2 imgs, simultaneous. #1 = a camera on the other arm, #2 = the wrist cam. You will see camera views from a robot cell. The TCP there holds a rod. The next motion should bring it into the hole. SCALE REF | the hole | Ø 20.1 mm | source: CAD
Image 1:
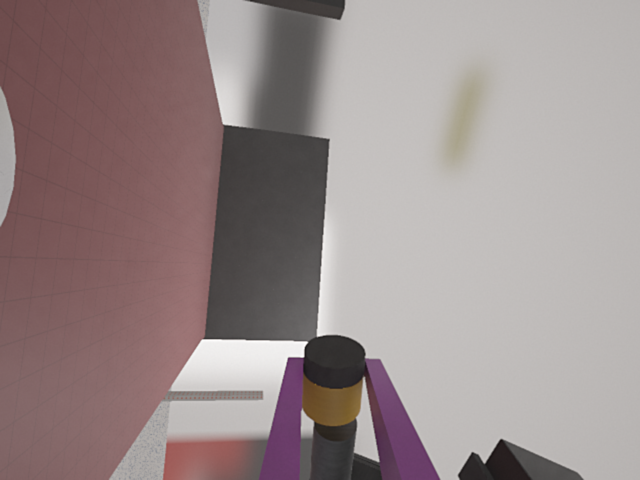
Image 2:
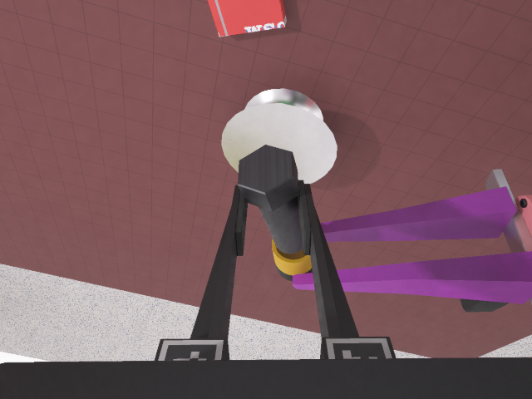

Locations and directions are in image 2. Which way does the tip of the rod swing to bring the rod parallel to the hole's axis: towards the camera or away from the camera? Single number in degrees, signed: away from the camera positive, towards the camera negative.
1
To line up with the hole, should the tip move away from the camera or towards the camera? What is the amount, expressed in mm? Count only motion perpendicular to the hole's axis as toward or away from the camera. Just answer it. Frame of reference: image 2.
2.4 mm away
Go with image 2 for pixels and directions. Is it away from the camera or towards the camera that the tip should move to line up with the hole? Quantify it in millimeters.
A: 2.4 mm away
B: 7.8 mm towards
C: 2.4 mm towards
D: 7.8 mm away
A
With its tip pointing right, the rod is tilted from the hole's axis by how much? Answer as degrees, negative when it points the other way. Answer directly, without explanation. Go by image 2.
8
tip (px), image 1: (335, 421)
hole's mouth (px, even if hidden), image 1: (331, 403)
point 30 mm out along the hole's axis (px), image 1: (326, 464)
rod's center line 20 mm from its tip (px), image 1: (332, 456)
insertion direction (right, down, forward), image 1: [0.06, -0.97, -0.25]
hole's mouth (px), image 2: (293, 242)
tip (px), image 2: (291, 238)
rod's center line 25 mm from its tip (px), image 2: (281, 211)
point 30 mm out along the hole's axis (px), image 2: (290, 212)
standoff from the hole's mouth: 9.3 mm
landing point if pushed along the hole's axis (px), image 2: (292, 246)
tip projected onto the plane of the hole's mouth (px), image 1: (337, 402)
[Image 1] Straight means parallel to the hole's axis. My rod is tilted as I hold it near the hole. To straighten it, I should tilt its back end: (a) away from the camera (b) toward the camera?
b
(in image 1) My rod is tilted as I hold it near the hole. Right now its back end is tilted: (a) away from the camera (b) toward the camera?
a
